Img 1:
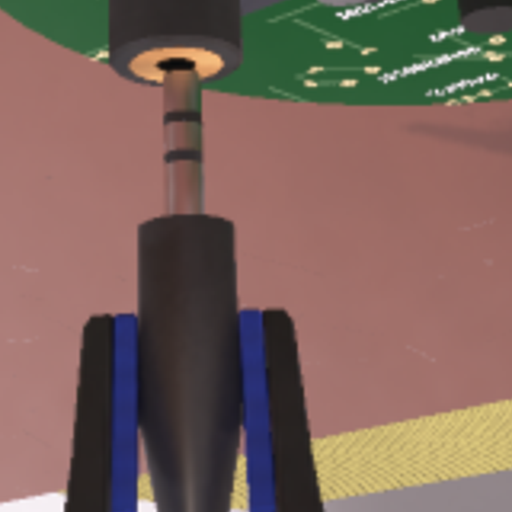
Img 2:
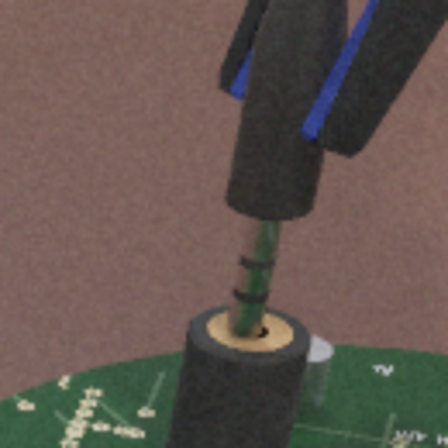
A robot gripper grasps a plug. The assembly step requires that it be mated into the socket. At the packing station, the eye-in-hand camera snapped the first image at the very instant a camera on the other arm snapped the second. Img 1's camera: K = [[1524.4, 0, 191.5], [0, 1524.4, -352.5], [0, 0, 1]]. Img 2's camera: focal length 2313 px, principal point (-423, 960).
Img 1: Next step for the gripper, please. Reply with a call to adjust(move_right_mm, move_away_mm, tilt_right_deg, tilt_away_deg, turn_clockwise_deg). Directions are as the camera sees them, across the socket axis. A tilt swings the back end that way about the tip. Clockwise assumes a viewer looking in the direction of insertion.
adjust(-0.5, -1.3, 0, 0, 0)
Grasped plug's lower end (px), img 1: (181, 71)
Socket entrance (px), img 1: (176, 64)
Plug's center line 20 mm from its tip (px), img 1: (187, 301)
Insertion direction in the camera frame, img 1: [-0.03, -0.81, 0.59]
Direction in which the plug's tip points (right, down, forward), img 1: [-0.03, -0.81, 0.59]
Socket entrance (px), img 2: (250, 330)
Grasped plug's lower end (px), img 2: (242, 334)
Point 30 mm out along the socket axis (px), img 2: (310, 33)
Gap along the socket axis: 0 mm
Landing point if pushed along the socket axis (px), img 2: (242, 335)
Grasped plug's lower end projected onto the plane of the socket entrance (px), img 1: (181, 69)
